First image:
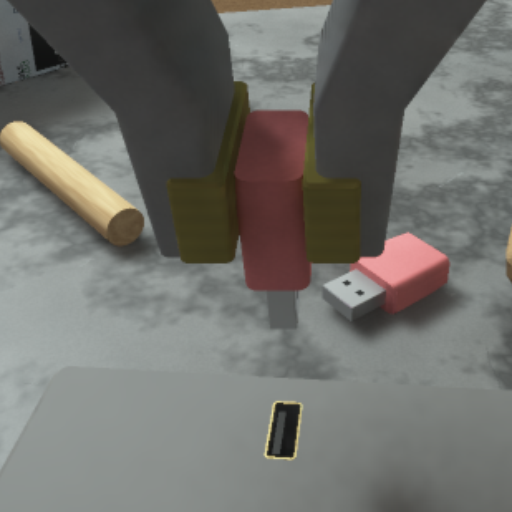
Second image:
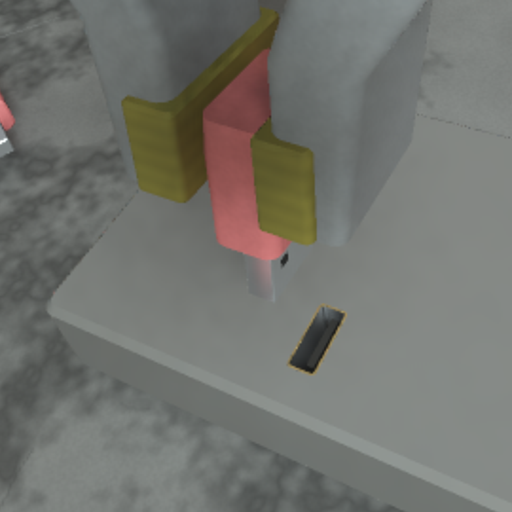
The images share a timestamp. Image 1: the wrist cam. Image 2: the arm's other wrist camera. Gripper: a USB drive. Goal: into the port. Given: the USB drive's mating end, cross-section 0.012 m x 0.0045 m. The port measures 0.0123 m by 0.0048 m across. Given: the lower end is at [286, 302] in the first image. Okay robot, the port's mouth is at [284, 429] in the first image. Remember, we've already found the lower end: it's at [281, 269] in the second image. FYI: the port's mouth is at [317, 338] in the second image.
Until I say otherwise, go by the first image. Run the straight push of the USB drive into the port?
No. Tilt the USB drive's upper end 3 degrees right and 9 degrees away from the camera, pivoting on its lower end. Shift the USB drive 3.8 mm toward the camera. Then guide it straight in.
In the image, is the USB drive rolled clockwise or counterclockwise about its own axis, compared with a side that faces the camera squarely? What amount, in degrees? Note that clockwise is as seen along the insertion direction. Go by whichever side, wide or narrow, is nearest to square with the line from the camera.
clockwise, 8 degrees
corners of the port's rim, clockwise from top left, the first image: [275, 402], [300, 404], [293, 458], [266, 456]
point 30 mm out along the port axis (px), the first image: [284, 296]
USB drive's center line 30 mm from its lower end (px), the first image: [274, 160]
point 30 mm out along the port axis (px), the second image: [288, 232]
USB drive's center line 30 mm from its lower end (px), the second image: [268, 107]
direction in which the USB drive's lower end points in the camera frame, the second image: [0.00, 0.81, 0.59]
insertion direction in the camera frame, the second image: [0.11, 0.72, 0.68]
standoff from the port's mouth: 25.7 mm
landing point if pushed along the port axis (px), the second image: [307, 357]
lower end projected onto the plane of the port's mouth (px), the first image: [286, 413]
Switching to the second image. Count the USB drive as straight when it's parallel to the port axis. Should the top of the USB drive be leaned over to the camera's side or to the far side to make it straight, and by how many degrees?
To the camera's side, 6 degrees.
